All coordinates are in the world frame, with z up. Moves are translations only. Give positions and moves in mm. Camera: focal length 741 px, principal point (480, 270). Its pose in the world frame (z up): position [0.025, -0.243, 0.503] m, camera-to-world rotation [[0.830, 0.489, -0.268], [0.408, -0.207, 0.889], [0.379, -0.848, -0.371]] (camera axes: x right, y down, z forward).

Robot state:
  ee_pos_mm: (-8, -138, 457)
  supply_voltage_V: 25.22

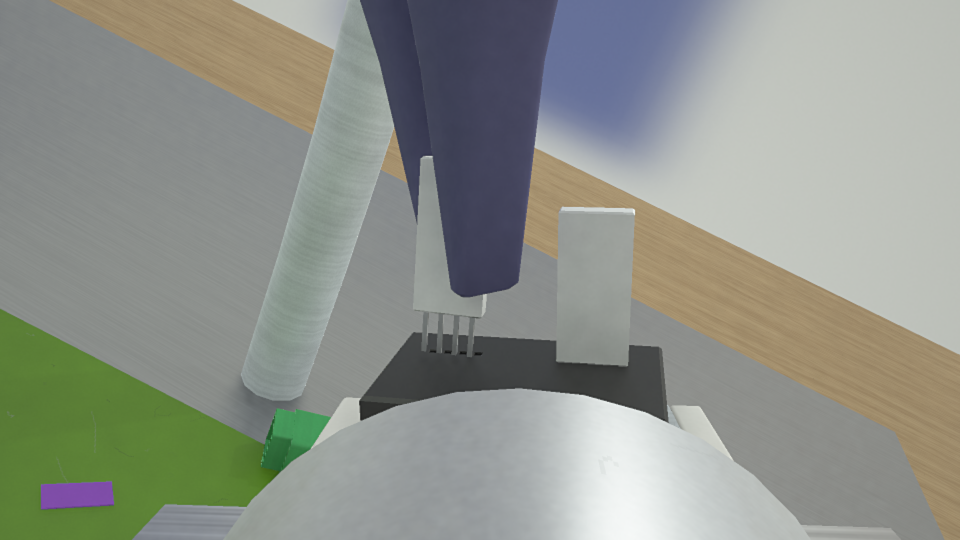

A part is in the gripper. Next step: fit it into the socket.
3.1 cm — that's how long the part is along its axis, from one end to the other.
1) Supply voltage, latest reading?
25.22 V
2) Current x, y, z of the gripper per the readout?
(-8, -138, 457)
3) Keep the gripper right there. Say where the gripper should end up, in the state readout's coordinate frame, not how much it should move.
(-8, -138, 457)
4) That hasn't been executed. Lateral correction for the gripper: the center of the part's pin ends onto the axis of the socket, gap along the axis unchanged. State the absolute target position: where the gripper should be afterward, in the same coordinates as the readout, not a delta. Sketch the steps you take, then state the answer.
Now at (-8, -138, 457)
Move by (0, 2, 0)
x: -8 + 0 = -8
y: -138 + 2 = -136
z: 457 + 0 = 457
Final answer: (-8, -136, 457)
